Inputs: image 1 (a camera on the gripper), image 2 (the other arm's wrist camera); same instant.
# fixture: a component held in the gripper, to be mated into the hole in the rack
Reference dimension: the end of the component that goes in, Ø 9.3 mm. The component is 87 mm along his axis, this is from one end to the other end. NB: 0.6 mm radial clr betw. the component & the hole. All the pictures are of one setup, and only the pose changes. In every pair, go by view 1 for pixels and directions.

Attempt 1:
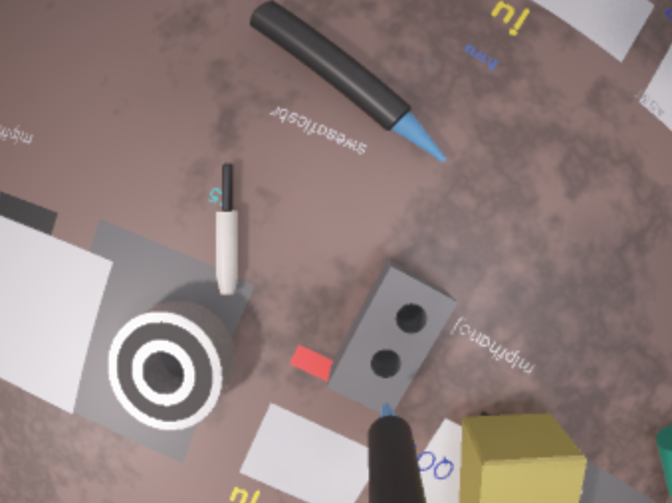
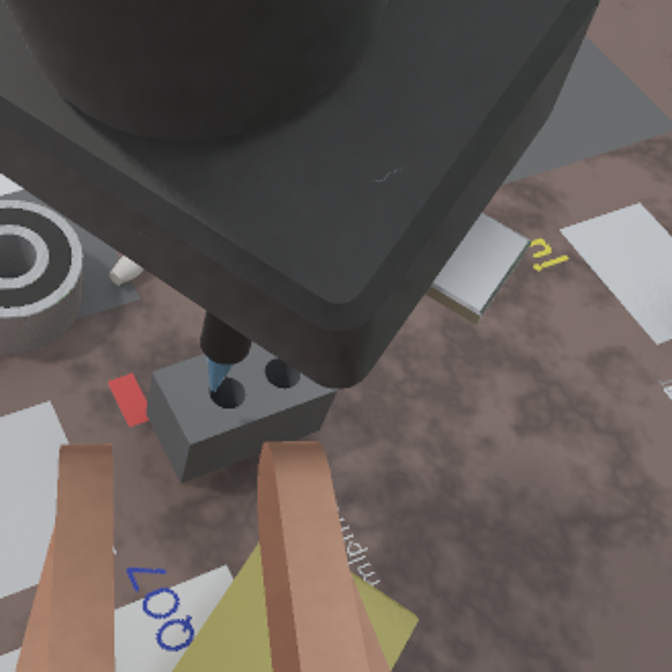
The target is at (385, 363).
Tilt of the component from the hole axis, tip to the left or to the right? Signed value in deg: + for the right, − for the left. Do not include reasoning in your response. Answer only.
0.0

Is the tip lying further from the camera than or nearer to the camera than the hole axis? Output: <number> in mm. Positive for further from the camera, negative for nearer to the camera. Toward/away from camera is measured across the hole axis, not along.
9.4

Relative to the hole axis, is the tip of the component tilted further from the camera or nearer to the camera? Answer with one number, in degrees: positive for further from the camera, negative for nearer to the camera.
0.0

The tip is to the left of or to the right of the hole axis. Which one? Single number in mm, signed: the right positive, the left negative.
-1.6

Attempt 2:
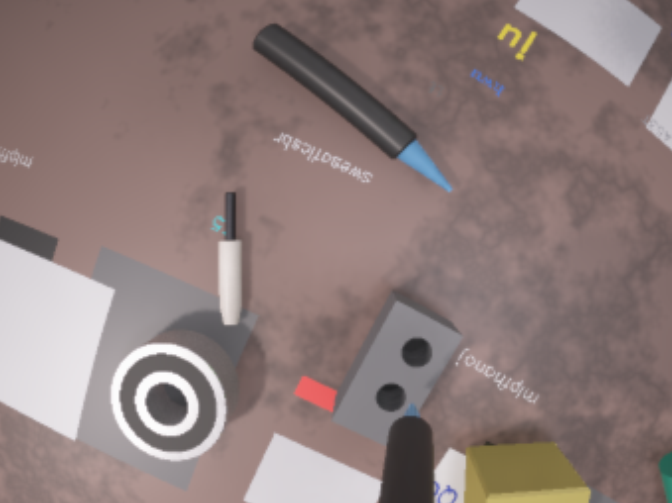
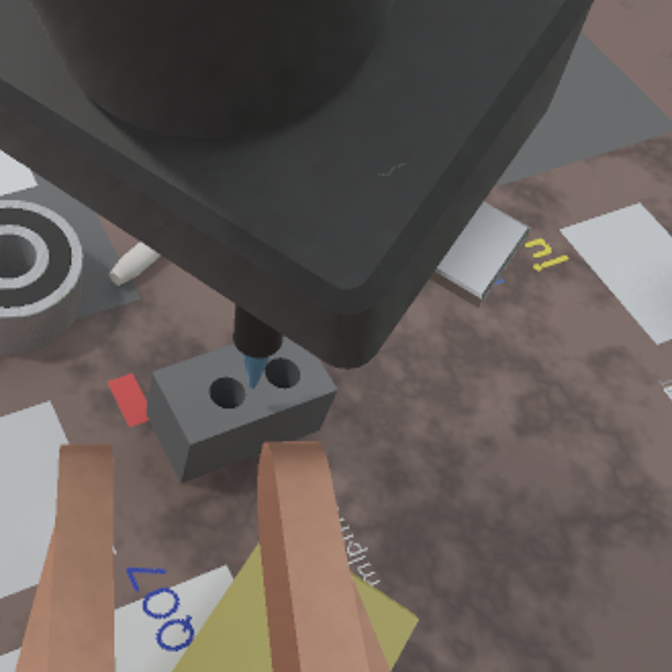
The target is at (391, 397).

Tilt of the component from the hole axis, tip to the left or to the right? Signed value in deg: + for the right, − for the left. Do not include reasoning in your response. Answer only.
6.5

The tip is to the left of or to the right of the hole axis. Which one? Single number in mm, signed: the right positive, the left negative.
6.4

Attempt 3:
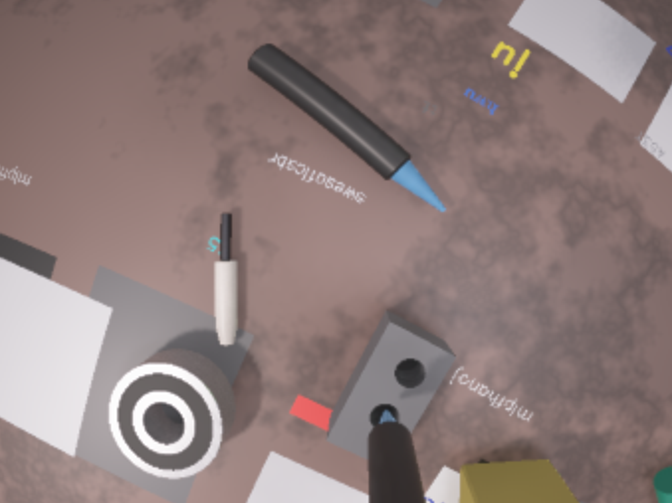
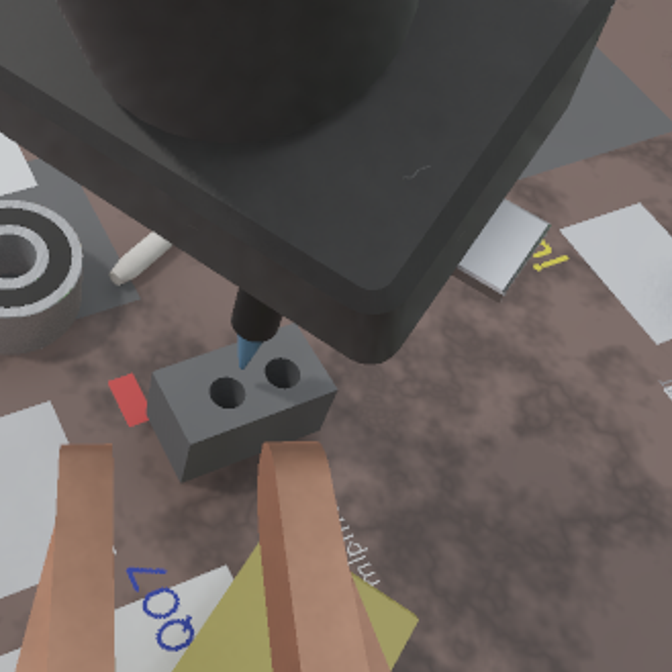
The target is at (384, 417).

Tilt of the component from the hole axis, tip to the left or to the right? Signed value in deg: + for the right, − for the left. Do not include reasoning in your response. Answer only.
0.0

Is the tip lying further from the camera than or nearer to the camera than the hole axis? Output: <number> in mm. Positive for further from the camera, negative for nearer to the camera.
-4.8

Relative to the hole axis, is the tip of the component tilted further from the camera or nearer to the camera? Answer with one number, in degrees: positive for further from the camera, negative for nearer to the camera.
0.0

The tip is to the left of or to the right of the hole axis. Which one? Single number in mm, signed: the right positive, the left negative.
0.7

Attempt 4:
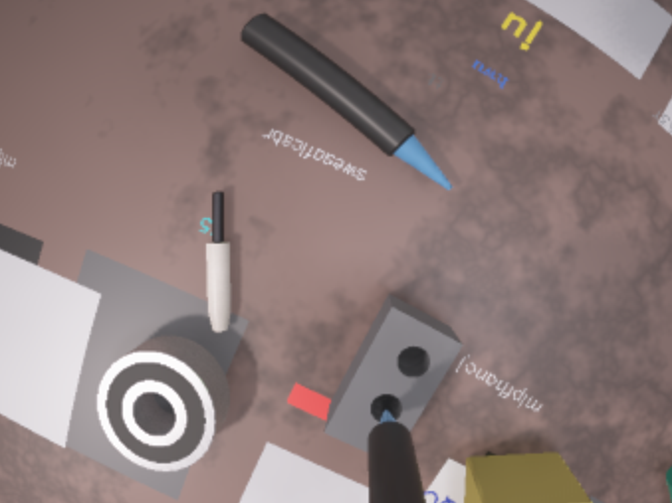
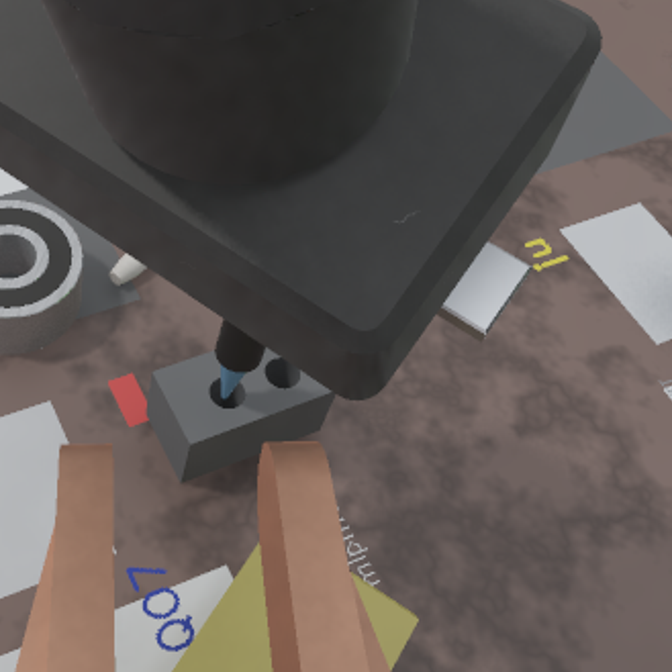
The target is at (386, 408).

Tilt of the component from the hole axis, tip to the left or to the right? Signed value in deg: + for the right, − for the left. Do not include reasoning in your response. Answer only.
-0.8

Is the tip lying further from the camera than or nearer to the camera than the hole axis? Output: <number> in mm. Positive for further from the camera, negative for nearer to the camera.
1.5

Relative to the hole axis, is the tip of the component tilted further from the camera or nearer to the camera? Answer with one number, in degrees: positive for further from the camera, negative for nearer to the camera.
2.0

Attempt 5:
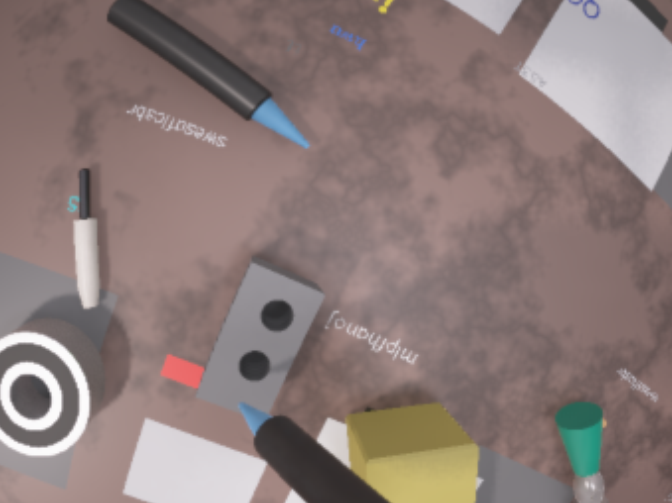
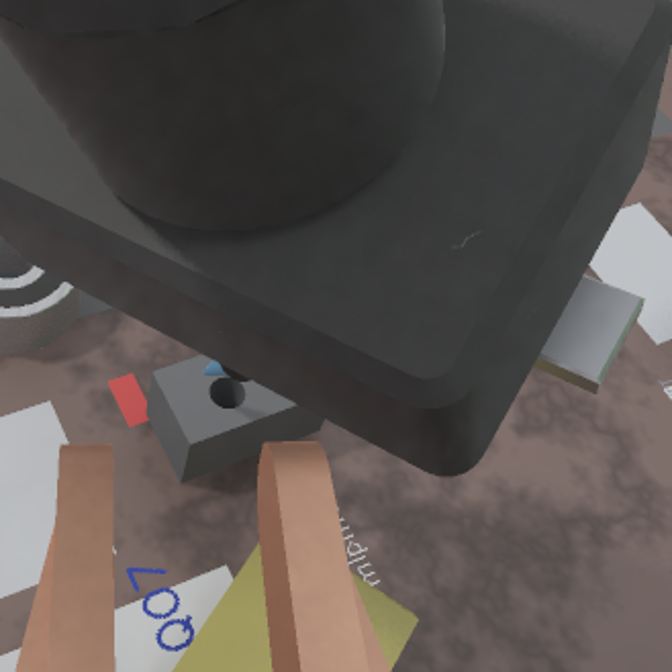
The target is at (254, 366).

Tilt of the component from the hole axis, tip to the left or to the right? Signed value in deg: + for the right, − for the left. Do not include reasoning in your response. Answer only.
-25.5

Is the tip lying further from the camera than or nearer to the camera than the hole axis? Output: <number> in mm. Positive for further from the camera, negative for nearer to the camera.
7.5

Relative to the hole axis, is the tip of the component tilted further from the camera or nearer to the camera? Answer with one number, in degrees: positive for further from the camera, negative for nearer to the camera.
-2.4

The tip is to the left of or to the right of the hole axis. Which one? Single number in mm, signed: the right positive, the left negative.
-3.6
